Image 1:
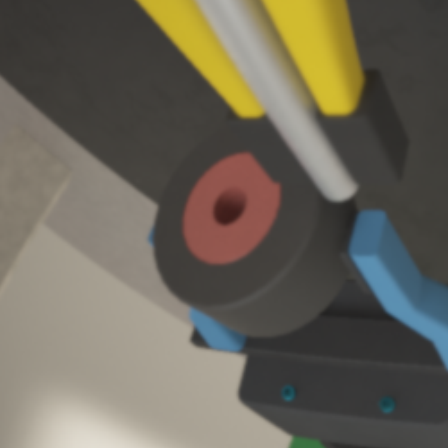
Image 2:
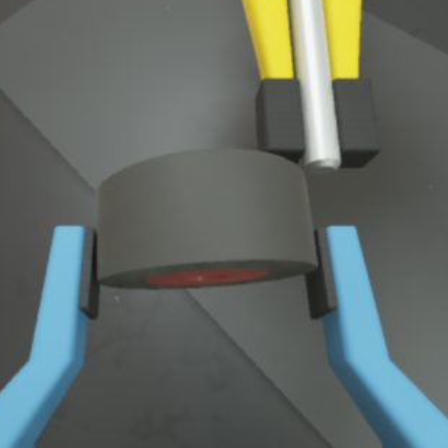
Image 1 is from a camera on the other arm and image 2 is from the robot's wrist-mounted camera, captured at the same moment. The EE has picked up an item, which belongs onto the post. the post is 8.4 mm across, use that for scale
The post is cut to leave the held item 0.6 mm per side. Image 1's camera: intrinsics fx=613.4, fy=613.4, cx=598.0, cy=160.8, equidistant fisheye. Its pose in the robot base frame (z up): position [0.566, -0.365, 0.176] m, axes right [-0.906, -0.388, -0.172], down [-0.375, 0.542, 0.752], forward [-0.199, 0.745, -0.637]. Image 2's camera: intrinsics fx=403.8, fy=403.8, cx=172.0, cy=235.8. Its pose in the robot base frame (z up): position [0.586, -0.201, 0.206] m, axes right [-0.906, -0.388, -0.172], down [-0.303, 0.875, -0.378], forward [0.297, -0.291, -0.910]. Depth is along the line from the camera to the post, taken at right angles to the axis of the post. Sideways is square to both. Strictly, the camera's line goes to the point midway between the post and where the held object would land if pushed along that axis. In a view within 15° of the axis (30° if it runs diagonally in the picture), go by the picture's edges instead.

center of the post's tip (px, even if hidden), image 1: [343, 185]
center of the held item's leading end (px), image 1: [229, 205]
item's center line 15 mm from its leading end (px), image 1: [262, 234]
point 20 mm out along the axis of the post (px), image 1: [373, 230]
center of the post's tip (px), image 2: [323, 170]
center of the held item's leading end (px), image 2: [199, 191]
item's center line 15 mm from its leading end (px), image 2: [203, 253]
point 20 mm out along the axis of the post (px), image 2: [331, 250]
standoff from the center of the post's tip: 6 mm
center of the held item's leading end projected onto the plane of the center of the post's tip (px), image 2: [198, 167]
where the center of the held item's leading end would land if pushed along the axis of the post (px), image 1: [216, 191]

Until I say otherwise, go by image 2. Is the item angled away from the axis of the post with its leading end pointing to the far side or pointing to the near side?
near side

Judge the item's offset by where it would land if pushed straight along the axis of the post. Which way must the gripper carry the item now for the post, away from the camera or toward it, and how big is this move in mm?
Away from the camera, 9 mm.

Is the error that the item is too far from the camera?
No

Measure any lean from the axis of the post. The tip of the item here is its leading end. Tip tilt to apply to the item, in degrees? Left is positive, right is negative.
-3°

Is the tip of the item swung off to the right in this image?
No.

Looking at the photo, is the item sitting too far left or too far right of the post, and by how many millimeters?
Too far left, 29 mm

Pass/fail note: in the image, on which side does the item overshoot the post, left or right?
Left
